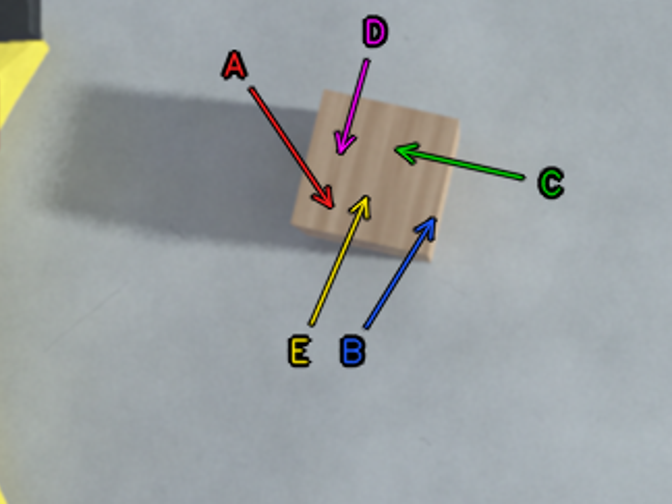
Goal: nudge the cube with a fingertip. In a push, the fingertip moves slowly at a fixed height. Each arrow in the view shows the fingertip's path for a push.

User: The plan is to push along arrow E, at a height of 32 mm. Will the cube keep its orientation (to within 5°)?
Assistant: Yes
